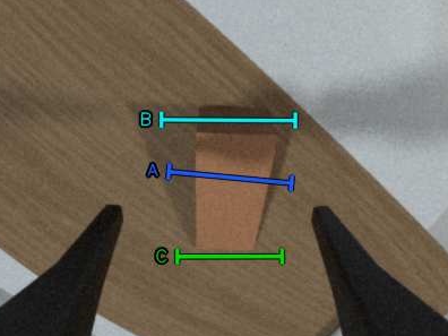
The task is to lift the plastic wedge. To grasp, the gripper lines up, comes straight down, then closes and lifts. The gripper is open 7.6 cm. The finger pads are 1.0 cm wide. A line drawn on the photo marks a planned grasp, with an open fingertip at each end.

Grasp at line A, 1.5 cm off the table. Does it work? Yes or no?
Yes
